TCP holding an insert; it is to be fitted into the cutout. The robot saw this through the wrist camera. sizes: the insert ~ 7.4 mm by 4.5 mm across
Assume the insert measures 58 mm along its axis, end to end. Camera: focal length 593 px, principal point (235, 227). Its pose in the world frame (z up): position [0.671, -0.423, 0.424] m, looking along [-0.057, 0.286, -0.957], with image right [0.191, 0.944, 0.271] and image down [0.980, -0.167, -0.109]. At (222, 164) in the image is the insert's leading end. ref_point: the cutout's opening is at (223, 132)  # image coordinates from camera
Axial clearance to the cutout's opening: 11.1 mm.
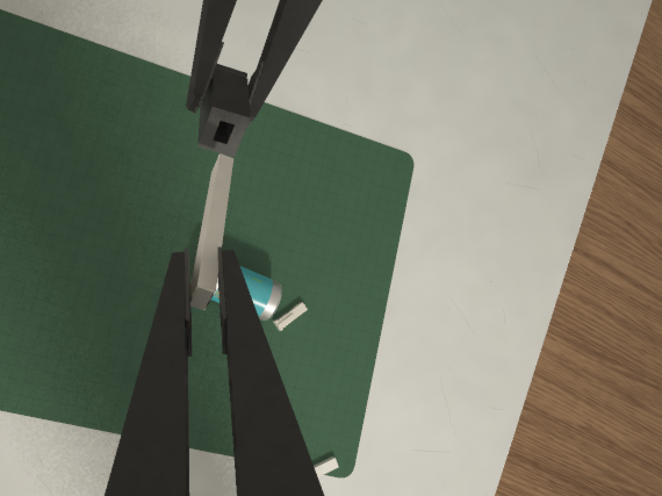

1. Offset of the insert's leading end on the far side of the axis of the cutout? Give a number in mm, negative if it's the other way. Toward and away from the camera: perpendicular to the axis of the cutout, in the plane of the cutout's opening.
4.6
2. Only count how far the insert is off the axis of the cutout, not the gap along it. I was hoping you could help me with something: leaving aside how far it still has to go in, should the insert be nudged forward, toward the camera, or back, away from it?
forward
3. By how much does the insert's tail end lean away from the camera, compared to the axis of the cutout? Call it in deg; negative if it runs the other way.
-2
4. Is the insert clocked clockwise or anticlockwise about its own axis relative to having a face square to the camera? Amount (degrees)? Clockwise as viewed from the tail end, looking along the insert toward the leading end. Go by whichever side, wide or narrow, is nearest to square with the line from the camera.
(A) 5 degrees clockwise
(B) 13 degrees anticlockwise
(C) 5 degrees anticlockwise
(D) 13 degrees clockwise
D
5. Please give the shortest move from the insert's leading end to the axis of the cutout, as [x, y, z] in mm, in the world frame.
[-3.2, 0.1, 3.3]
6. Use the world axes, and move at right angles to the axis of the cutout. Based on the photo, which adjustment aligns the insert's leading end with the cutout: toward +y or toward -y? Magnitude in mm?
+y, 0.1 mm
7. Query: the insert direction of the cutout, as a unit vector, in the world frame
[-0.69, 0.31, -0.66]
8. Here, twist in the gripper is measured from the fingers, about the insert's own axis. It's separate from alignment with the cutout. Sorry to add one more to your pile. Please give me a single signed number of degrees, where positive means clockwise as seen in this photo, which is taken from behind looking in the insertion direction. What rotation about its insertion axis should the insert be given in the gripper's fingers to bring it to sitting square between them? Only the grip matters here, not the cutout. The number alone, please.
-21
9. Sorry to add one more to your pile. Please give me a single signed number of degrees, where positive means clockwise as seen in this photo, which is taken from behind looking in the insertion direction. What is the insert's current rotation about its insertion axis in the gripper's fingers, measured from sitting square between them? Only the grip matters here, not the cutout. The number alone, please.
21
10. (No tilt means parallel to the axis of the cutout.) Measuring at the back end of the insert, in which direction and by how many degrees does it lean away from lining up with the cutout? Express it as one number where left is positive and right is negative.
+5°
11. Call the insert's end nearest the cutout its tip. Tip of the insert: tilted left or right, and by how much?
Right by 5°
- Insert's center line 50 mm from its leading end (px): (204, 276)
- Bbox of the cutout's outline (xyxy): [212, 120, 234, 144]
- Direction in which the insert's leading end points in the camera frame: [0.07, -0.63, 0.78]
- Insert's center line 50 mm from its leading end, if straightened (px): (222, 281)
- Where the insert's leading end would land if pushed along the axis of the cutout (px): (222, 144)
